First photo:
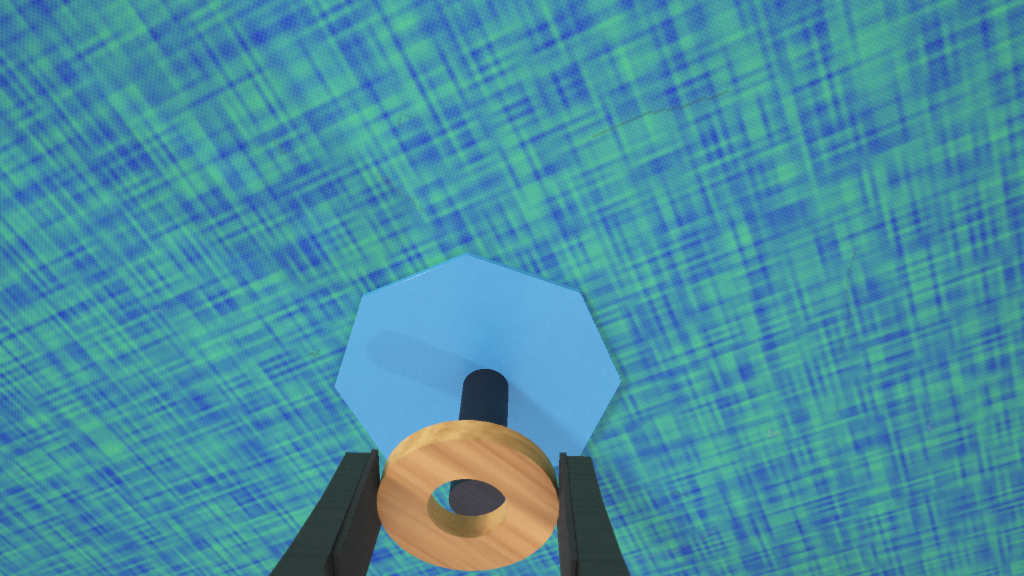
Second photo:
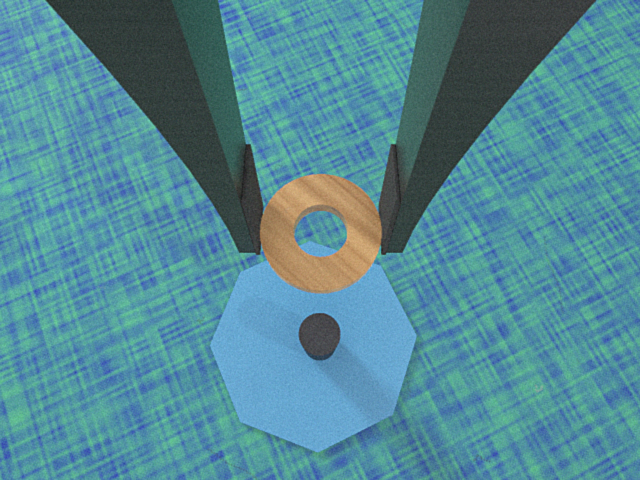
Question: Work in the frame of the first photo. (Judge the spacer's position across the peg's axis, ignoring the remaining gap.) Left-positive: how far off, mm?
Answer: 1.7 mm

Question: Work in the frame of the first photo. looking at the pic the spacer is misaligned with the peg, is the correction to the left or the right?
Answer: to the right

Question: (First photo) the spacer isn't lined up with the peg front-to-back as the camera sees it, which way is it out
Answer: forward, toward the camera
